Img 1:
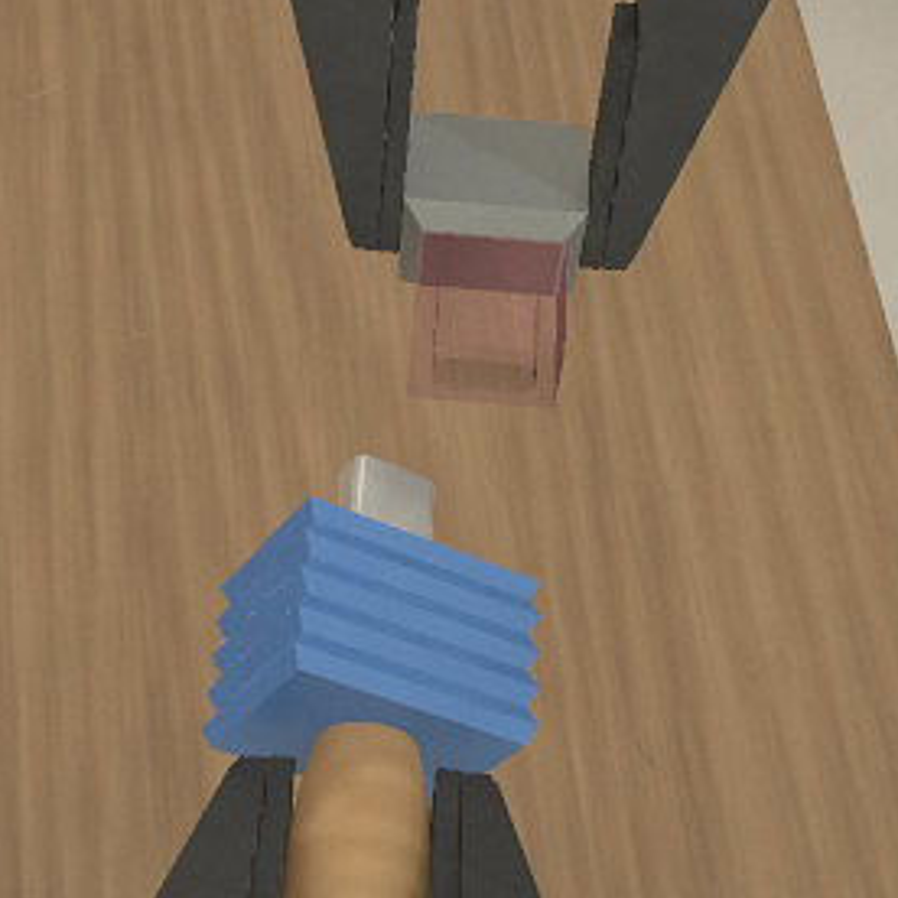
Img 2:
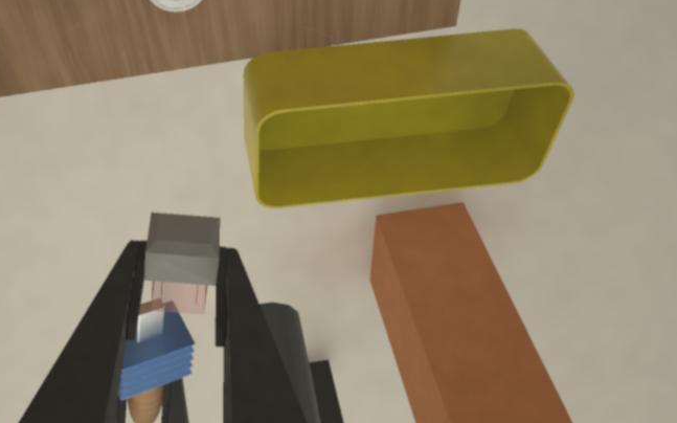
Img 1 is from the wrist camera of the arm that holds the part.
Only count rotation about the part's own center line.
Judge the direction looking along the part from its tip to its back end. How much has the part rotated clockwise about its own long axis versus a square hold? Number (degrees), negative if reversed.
-27.0

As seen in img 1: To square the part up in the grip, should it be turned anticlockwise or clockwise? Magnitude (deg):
anticlockwise, 27.0°
